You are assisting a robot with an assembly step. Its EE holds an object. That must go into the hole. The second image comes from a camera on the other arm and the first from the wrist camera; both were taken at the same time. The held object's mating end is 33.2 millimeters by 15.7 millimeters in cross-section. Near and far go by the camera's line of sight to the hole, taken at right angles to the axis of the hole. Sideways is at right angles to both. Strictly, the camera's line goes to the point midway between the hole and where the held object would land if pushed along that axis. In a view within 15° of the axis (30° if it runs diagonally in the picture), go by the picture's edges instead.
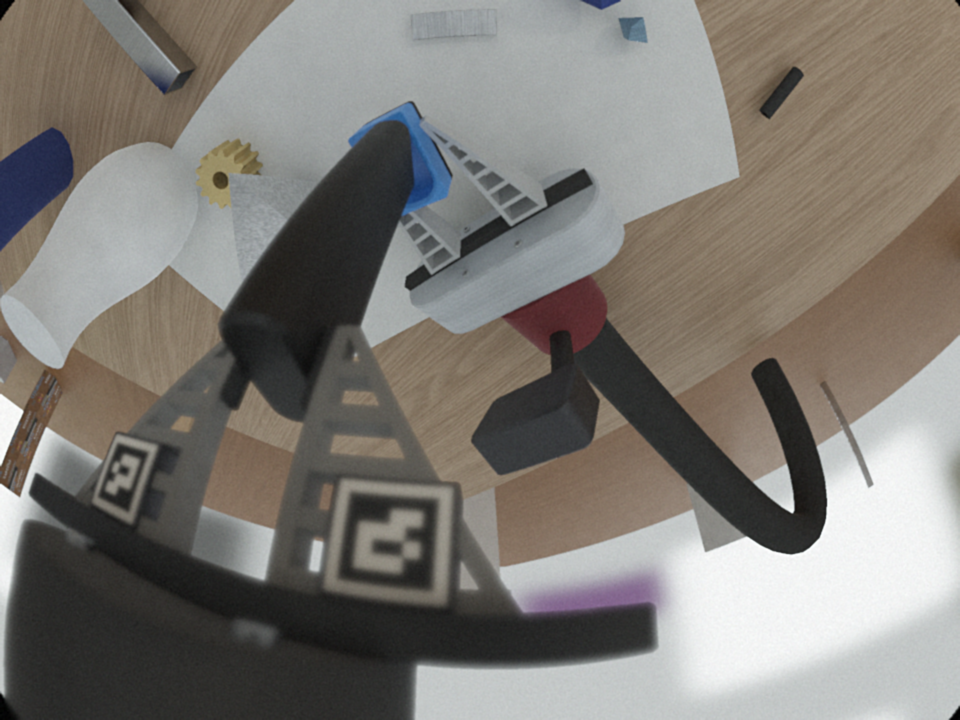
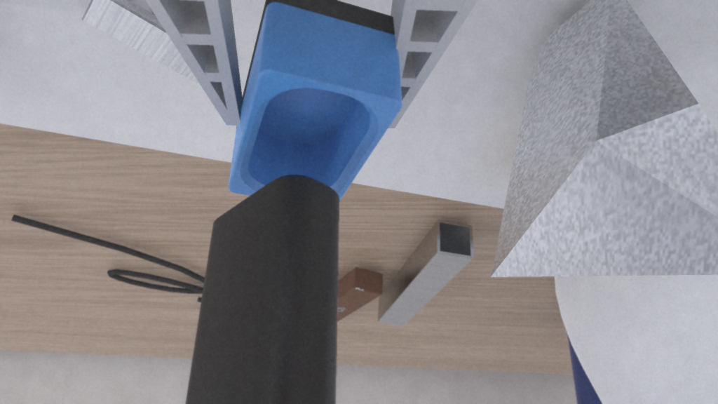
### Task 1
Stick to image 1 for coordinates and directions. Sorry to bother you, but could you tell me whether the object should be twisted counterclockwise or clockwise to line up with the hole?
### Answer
Counterclockwise

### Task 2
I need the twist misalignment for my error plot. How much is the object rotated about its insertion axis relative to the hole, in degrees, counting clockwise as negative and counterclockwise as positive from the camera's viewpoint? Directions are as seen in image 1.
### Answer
-23°

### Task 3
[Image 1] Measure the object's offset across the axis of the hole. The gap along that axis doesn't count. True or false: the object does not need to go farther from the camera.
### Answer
False

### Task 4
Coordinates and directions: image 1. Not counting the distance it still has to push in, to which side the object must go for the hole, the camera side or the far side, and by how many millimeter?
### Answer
To the far side, 7.5 mm.

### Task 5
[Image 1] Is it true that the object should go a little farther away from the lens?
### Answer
Yes
